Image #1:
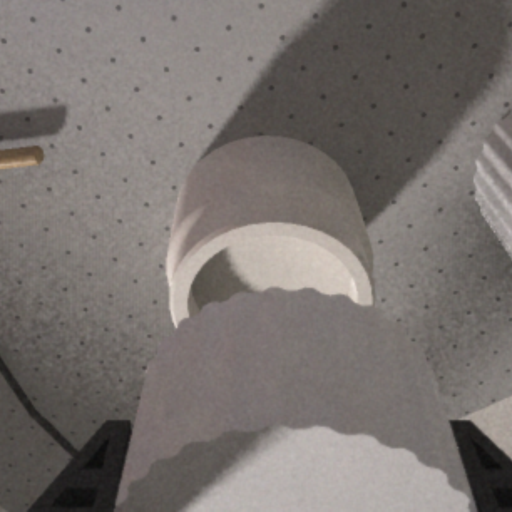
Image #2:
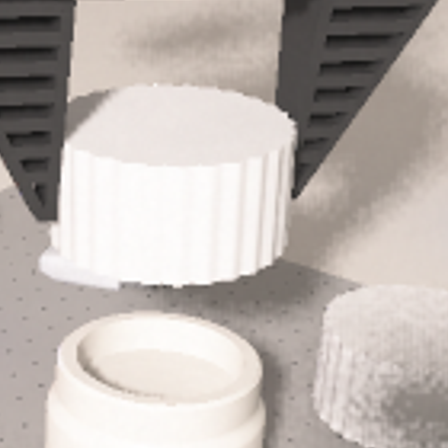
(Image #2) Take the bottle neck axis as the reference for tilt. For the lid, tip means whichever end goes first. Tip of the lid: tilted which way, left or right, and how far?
2° to the right
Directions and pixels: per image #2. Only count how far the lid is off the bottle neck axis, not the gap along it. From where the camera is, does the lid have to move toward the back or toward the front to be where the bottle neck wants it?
front
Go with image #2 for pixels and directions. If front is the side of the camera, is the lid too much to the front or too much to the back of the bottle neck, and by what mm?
Too much to the back, 4.1 mm.
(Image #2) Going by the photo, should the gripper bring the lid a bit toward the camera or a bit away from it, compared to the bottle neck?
A bit toward the camera, 4.1 mm.
